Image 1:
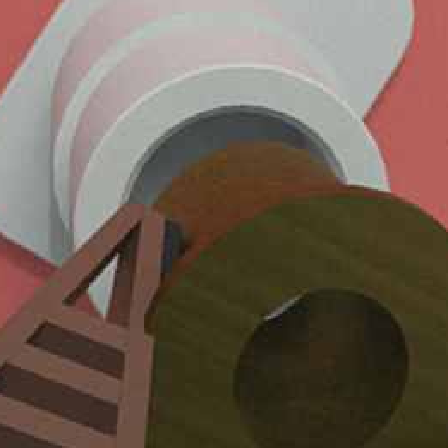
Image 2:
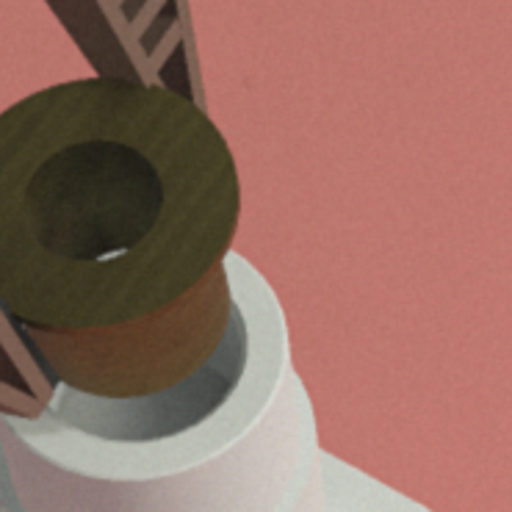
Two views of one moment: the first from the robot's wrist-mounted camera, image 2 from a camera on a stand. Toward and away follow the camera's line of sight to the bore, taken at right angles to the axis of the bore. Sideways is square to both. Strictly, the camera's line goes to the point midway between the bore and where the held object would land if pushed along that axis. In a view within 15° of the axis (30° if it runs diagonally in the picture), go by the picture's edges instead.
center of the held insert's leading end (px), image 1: [250, 253]
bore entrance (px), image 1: [236, 221]
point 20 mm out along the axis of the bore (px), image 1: [268, 294]
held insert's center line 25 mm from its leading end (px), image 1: [320, 373]
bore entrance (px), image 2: [136, 349]
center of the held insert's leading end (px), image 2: [128, 307]
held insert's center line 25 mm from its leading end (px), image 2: [93, 202]
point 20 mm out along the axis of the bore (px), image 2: [118, 257]
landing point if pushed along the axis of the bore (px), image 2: [136, 349]
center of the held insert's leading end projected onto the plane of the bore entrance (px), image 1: [236, 221]
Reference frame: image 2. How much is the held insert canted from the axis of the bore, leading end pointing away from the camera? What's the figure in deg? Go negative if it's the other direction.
4
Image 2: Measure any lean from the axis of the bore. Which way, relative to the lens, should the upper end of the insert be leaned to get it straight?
Away from the lens
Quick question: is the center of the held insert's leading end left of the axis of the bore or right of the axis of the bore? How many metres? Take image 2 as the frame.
0.0000 m
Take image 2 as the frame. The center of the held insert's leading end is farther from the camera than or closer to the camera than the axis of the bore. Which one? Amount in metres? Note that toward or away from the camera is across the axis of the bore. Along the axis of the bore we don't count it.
0.0000 m
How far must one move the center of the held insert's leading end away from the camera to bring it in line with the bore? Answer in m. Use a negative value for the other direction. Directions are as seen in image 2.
0.0000
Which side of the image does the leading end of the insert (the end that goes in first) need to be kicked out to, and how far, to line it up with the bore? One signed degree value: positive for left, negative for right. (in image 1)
-3°
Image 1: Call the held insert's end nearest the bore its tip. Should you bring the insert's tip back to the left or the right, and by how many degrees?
The right, 3°
